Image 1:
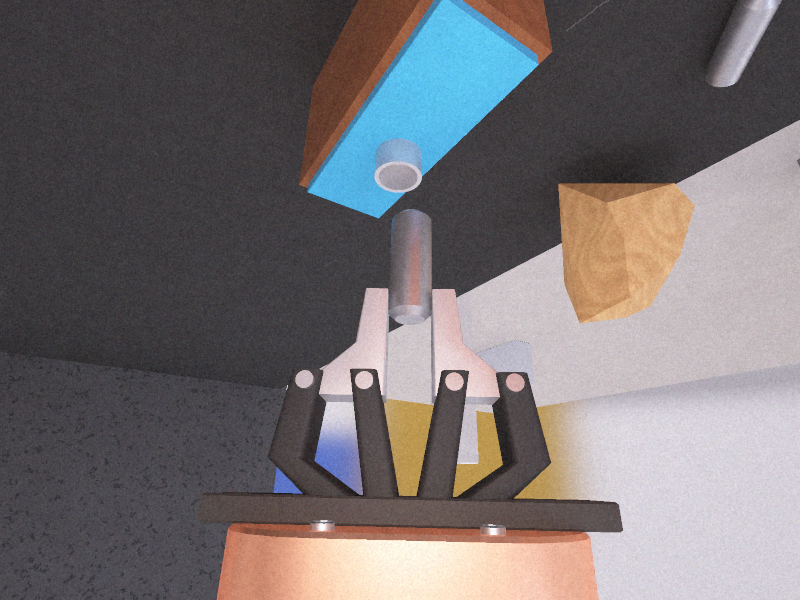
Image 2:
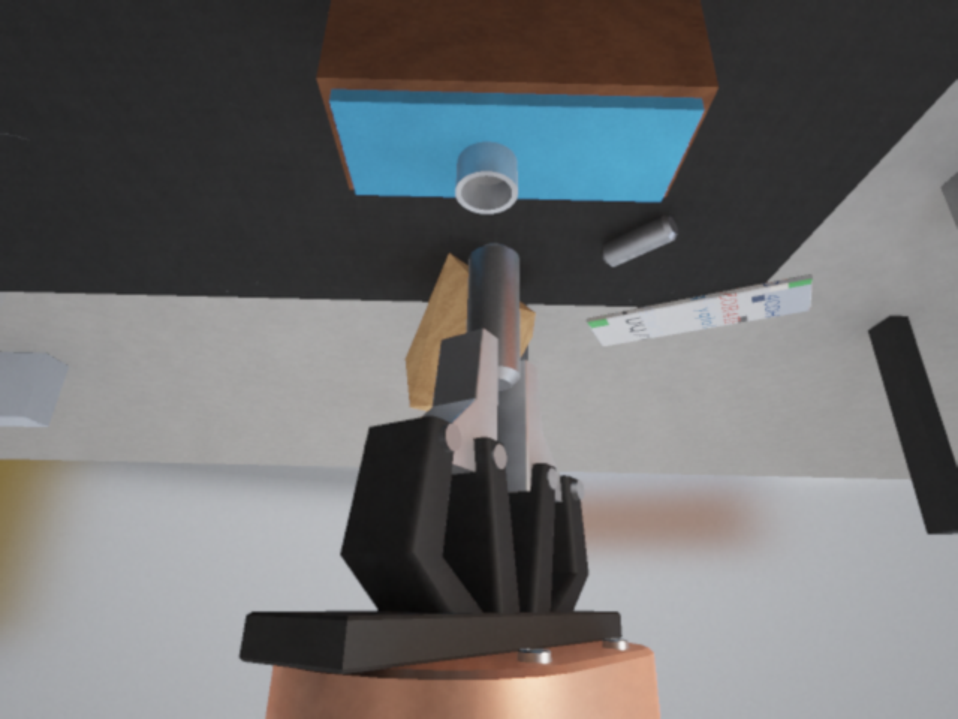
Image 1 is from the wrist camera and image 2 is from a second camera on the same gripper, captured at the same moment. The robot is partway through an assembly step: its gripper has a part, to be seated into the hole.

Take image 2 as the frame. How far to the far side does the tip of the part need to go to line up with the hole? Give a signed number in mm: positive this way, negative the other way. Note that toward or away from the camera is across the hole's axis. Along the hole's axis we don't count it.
-4.1
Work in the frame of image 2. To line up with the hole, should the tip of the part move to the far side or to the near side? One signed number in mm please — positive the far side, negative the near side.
-4.1
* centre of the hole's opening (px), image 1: [398, 177]
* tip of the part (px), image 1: [411, 216]
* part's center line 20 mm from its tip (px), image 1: [410, 273]
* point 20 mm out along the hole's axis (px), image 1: [396, 229]
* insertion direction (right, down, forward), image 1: [0.02, -0.92, 0.40]
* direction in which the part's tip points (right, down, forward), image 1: [0.03, -0.92, 0.40]
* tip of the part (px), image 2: [494, 253]
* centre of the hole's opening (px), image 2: [486, 193]
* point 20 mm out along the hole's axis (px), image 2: [485, 260]
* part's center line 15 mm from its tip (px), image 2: [493, 306]
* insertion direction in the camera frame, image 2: [0.02, -0.92, 0.40]
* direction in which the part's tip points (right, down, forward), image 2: [0.02, -0.91, 0.40]
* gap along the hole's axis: 15.1 mm
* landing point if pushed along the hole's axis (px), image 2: [494, 204]
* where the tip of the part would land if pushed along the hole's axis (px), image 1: [412, 178]
